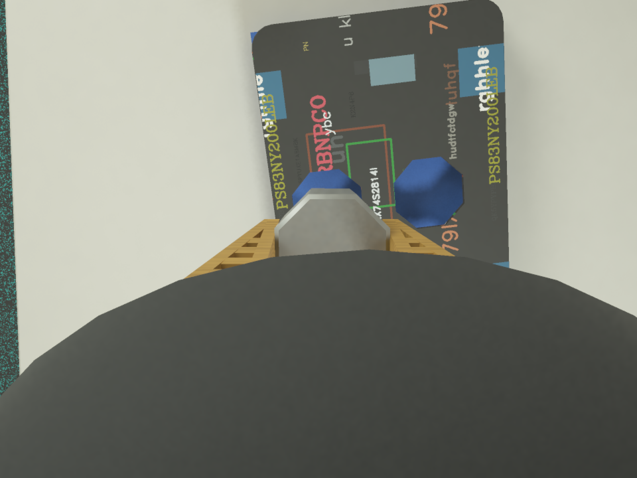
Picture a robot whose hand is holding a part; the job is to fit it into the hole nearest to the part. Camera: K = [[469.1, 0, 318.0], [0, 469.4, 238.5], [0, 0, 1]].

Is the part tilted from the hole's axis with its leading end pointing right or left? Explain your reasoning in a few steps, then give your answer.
Leading end at (330, 233)
30 mm back along its center line: (331, 248)
If it were straight, that would be at (334, 257)
The difference has a component of 3.3 px left
At about 3.63 px/mm, that's 3.3 / 3.63 = 0.9 mm
Its back end leans asin(0.9 / 30) = 2° that way, so its leading end points right
So: right
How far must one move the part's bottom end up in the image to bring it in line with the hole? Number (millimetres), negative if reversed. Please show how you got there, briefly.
Leading end at (330, 233), hole at (328, 205)
Gap along the axis ≈ 75.0 mm
Pushed straight in, it lands at (323, 199)
Its miss has a component of 5.7 px up in the image
Scale that way ≈ 2.0 px/mm
Offset = 5.7 / 2.0 = 2.8 mm
So: -2.8
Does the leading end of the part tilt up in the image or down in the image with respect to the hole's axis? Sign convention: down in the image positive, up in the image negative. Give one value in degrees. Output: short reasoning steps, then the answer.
Leading end at (330, 233)
30 mm back along its center line: (331, 248)
If it were straight, that would be at (334, 257)
The difference has a component of 8.7 px up in the image
At about 3.51 px/mm, that's 8.7 / 3.51 = 2.5 mm
Its back end leans asin(2.5 / 30) = 5° that way, so its leading end points down in the image
So: 5
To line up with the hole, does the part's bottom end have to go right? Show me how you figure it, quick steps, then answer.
Leading end at (330, 233), hole at (328, 205)
Gap along the axis ≈ 75.0 mm
Pushed straight in, it lands at (323, 199)
Its miss has a component of 5.0 px left
Scale that way ≈ 2.02 px/mm
Offset = 5.0 / 2.02 = 2.5 mm
So: yes
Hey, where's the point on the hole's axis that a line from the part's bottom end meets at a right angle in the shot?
(337, 241)
